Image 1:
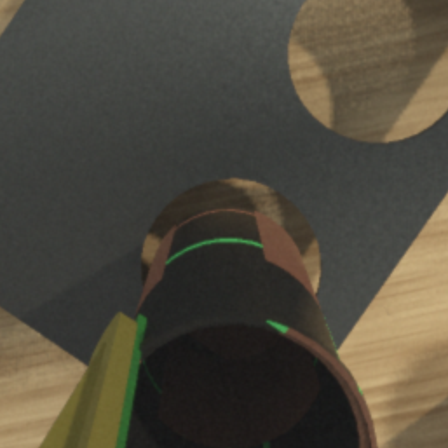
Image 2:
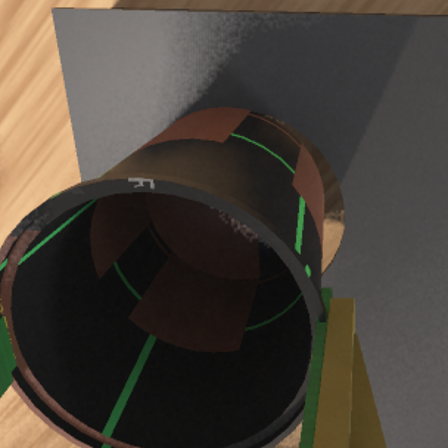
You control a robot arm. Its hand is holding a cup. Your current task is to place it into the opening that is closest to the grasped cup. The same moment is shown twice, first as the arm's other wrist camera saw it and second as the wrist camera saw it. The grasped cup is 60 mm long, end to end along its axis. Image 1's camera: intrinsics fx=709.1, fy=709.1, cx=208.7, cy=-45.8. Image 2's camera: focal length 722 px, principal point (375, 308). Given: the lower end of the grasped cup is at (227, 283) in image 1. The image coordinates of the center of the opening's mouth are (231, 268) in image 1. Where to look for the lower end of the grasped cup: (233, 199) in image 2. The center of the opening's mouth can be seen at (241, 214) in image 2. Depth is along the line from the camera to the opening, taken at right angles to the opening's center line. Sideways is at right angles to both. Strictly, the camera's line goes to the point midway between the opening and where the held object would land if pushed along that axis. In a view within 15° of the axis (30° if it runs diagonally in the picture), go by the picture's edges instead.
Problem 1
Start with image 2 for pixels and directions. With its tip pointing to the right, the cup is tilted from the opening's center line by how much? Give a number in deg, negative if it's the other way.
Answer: 0

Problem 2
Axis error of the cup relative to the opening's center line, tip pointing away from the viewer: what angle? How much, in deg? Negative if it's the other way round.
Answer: 0

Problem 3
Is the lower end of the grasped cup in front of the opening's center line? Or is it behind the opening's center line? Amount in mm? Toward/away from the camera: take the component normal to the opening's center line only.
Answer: In front, 2.4 mm

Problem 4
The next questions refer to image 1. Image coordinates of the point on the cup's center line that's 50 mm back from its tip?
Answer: (231, 419)

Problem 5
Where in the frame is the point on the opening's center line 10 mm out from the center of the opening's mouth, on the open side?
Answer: (231, 288)

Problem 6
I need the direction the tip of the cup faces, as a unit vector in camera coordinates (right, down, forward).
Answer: [0.01, -0.02, 1.00]

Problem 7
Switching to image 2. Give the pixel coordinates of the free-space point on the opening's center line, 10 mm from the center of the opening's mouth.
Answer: (233, 231)

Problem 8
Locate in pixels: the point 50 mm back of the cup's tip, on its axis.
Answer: (176, 308)

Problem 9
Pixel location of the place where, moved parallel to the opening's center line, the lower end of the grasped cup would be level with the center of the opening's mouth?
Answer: (233, 199)

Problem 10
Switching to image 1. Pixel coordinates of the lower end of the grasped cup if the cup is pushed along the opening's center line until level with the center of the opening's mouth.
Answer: (227, 283)
